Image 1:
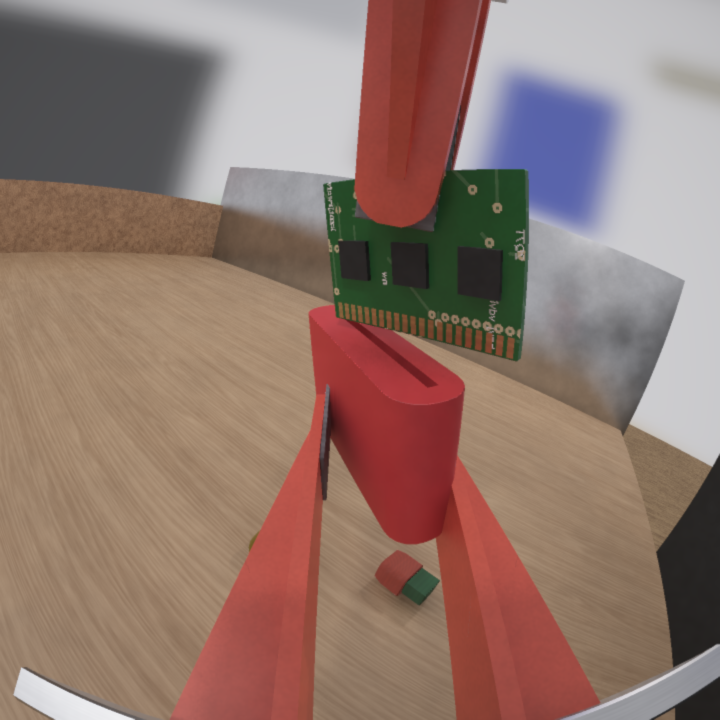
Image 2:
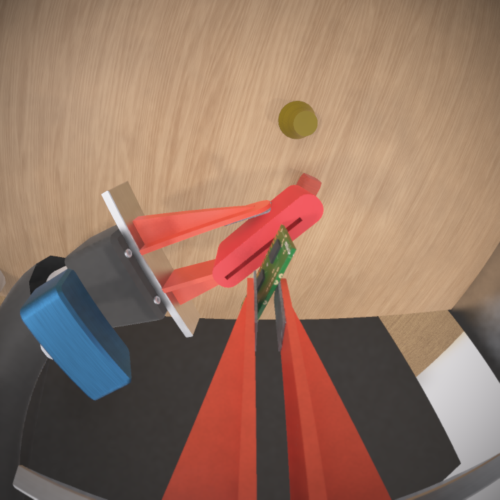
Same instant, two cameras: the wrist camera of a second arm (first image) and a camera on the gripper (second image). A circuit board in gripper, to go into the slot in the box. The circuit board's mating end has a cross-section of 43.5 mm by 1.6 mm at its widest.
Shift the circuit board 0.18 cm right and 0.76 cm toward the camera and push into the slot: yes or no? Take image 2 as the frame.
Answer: No. Turn the circuit board 26 deg clockwise, as seen from its rear end. Then make that move, and slide it straight in.
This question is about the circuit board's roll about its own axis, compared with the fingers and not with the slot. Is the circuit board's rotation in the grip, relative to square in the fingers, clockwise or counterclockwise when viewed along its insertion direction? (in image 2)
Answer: Clockwise
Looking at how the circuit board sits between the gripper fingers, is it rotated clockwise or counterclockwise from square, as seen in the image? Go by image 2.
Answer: Clockwise
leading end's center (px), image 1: (414, 334)
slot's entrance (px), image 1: (377, 341)
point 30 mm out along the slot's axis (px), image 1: (373, 191)
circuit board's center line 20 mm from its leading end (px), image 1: (411, 231)
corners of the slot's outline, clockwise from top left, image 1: (339, 315), (347, 314), (439, 385), (427, 387)
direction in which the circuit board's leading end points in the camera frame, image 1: [0.08, 0.90, 0.43]
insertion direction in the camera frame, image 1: [0.04, 0.91, 0.42]
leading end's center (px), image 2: (261, 267)
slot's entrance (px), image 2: (262, 249)
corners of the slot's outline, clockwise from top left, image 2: (224, 277), (299, 216), (302, 220), (227, 280)
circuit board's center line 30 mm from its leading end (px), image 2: (264, 302)
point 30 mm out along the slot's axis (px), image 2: (268, 281)
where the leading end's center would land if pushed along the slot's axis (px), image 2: (261, 265)
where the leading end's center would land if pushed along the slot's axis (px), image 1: (414, 345)
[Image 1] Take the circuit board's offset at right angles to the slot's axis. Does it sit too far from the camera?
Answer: No.
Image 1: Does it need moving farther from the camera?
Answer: Yes.
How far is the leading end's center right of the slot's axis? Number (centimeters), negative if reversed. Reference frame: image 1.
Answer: 0.75
